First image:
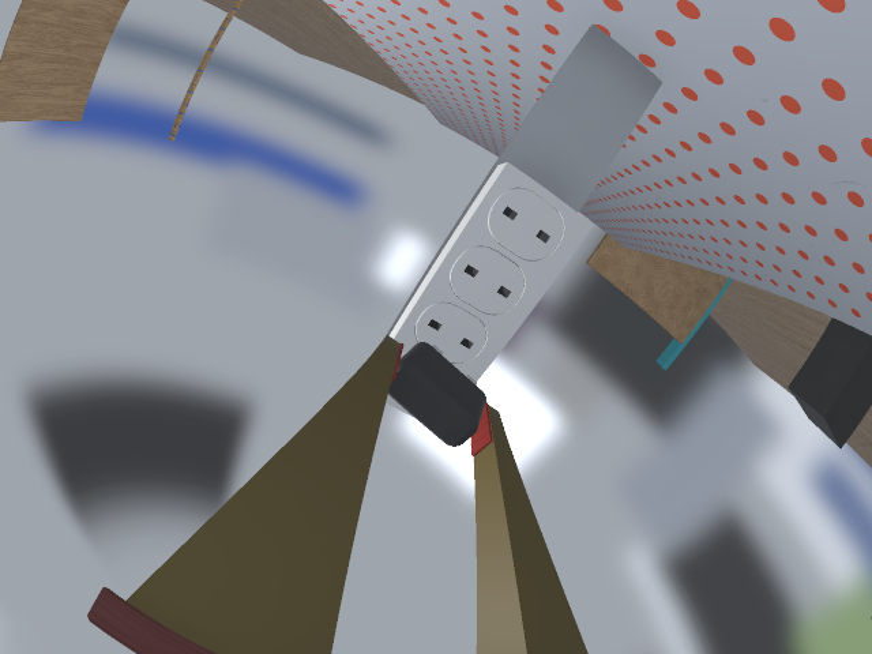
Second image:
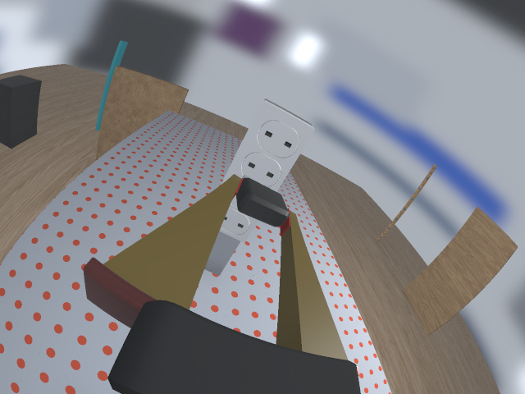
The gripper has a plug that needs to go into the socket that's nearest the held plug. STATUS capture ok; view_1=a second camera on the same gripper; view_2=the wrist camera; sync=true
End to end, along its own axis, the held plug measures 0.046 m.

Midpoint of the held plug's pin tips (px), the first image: (453, 365)
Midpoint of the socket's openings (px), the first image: (451, 334)
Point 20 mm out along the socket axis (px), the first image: (451, 350)
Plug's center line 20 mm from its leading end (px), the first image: (443, 382)
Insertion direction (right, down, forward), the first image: [0.04, -0.40, 0.91]
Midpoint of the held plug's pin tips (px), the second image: (256, 182)
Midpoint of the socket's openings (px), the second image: (260, 170)
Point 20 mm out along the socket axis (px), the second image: (259, 176)
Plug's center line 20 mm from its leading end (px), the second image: (259, 194)
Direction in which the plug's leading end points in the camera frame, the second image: [-0.16, -0.56, 0.81]
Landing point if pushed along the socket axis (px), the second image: (259, 169)
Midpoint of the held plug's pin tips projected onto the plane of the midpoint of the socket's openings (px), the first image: (453, 335)
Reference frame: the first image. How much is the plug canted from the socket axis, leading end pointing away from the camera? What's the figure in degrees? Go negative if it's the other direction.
9
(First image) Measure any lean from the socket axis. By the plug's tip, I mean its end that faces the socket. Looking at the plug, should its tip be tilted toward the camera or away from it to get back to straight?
toward
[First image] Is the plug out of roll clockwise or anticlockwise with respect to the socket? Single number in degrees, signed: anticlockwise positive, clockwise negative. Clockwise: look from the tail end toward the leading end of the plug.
-7
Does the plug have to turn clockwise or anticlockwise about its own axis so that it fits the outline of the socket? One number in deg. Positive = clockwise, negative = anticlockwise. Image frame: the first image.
-7
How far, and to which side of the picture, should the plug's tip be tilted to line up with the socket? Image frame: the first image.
13° to the left
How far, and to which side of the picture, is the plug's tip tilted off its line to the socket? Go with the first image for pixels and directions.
13° to the right
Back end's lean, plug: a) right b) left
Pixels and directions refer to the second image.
a
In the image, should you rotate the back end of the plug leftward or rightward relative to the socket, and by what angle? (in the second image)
Leftward, 15°
